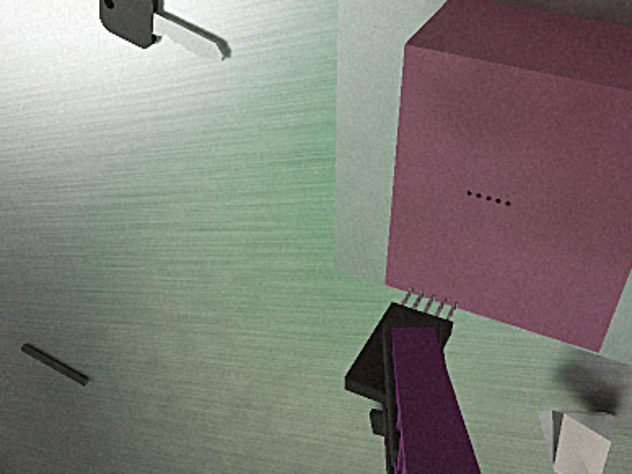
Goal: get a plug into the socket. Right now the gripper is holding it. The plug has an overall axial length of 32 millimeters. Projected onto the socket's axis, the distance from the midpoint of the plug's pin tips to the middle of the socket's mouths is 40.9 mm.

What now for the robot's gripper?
It's lined up and straight, so slide it straight in.
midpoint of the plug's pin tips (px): [434, 295]
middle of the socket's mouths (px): [488, 198]
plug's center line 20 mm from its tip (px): [399, 356]
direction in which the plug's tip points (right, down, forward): [0.44, -0.62, 0.65]
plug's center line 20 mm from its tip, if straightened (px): [399, 356]
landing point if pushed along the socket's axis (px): [488, 198]
